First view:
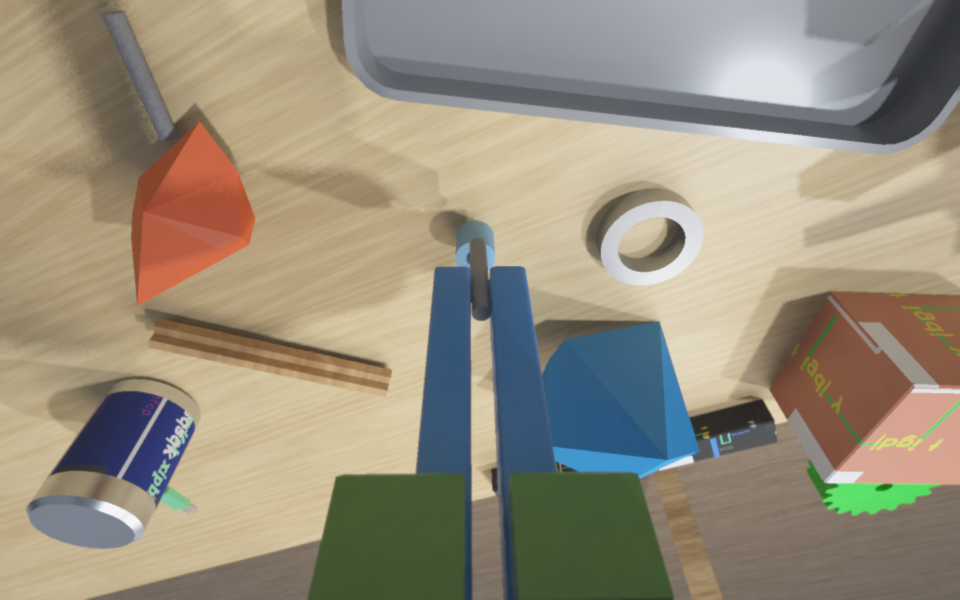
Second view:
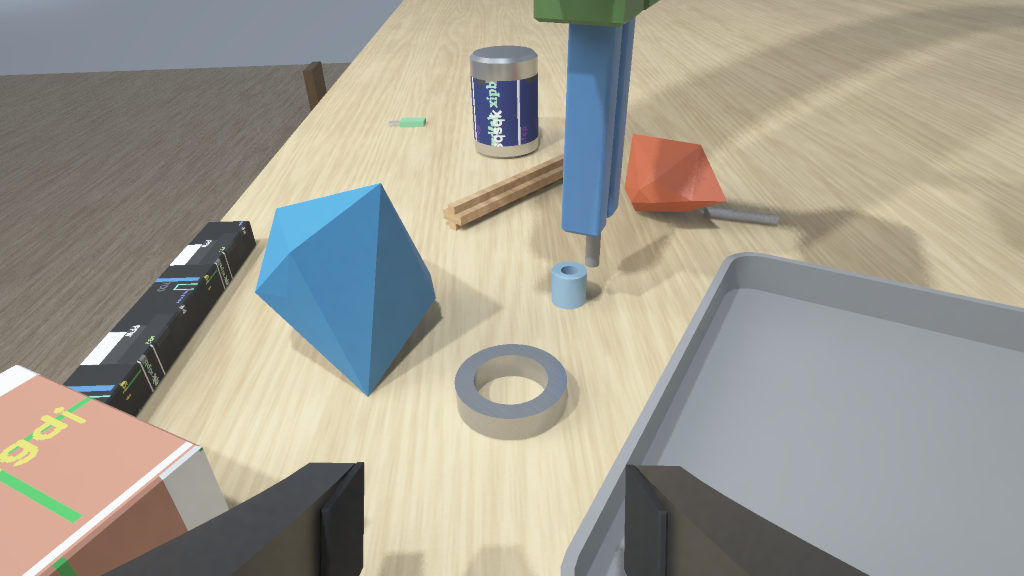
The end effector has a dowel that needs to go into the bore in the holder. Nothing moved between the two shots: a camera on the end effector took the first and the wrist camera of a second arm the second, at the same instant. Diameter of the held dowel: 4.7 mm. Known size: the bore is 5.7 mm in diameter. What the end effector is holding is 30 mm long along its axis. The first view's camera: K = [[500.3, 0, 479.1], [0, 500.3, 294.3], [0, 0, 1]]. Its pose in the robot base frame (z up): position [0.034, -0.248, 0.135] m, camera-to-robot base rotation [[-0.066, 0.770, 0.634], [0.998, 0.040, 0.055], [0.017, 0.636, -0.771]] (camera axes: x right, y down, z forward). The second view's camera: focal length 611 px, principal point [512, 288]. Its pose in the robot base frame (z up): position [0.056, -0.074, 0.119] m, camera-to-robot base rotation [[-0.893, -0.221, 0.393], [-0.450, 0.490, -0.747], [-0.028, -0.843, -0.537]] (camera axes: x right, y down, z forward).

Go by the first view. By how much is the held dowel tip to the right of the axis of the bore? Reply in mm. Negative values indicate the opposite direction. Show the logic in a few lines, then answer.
Tip at [477, 244], bore at [475, 258]
Gap along the axis ≈ 4.5 mm
Pushed straight in, it lands at [477, 236]
Its miss has a component of 2.5 px to the right
Scale that way ≈ 3.38 px/mm
Offset = 2.5 / 3.38 = 0.7 mm
Answer: 0.7

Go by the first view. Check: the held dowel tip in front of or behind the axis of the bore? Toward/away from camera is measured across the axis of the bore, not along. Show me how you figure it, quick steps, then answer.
The first view: tip at [477, 244], bore at [475, 258]
The second view: tip at [592, 263], bore at [569, 270]
Let g be the gap along the axis, d the offset away from the first view's camera, and s the offset to the right in the first view
s ≈ 0.7 mm
In the first view it looks -3.9 mm out along the axis: 0.58 g + 0.82 d = -3.9
In the second view it looks 2.3 mm out along the axis: 0.86 g + 0.15 d - 0.49 s = 2.3
Solving: g = 4.5 mm, d = -7.9 mm
Answer: In front

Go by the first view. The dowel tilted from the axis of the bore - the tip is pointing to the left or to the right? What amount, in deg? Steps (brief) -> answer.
Tip at [477, 244]
20 mm back along its center line: [480, 288]
If it were straight, that would be at [478, 288]
The difference has a component of 1.3 px to the right
At about 3.96 px/mm, that's 1.3 / 3.96 = 0.3 mm
Its rear end leans asin(0.3 / 20) = 1° that way, so its tip points to the left
Answer: 1° left
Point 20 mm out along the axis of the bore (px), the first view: [476, 301]
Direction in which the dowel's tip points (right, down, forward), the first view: [-0.03, -0.63, 0.78]
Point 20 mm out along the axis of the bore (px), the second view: [570, 217]
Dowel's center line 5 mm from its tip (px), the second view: [592, 250]
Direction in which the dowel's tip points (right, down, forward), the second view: [0.02, 0.83, 0.55]
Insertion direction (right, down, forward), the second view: [0.03, 0.84, 0.54]
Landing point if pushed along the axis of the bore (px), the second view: [591, 275]
